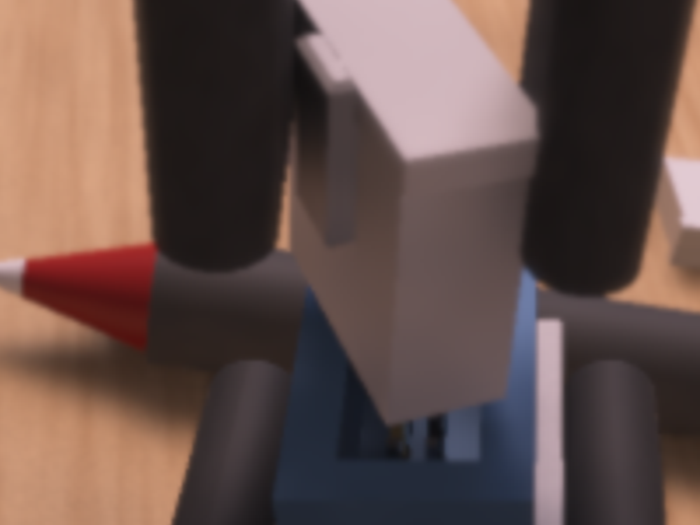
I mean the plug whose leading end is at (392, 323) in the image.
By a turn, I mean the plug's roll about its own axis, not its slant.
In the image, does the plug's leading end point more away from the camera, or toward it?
away
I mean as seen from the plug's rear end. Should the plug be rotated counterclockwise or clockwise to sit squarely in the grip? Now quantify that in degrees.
clockwise, 23 degrees
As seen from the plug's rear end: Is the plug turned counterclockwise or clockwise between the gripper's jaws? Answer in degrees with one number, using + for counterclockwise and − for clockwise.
23
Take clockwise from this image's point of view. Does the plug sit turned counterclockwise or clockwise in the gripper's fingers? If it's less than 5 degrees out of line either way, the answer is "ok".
counterclockwise
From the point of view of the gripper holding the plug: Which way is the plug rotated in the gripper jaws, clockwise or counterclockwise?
counterclockwise
